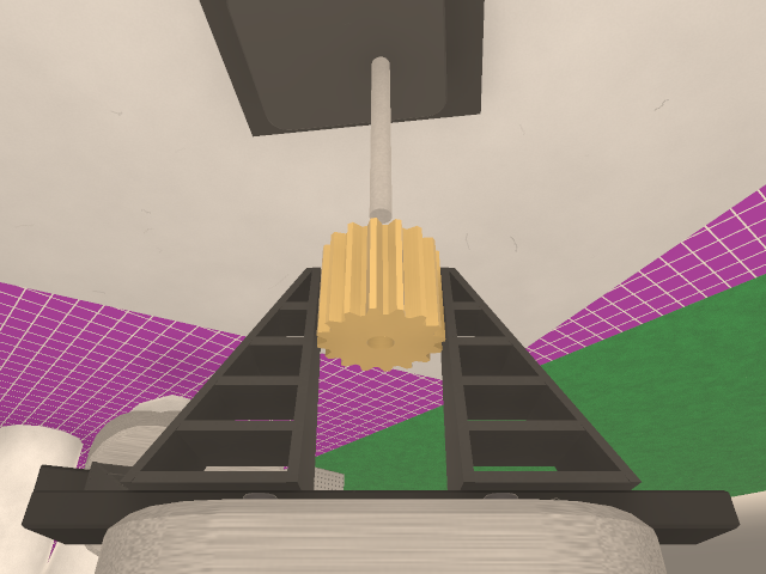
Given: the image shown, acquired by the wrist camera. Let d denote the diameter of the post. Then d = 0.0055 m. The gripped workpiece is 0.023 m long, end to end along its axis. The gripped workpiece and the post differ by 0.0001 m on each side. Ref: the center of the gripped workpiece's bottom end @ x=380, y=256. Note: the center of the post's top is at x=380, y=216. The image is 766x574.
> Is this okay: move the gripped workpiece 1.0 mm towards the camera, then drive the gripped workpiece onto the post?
Yes. It's already straight, so go ahead.
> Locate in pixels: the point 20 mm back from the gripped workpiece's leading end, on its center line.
x=380, y=332
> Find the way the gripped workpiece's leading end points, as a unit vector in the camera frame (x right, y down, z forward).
[0.00, -0.83, 0.56]
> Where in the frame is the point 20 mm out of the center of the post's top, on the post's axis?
x=380, y=284
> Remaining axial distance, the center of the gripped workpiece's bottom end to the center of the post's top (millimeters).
11.5 mm
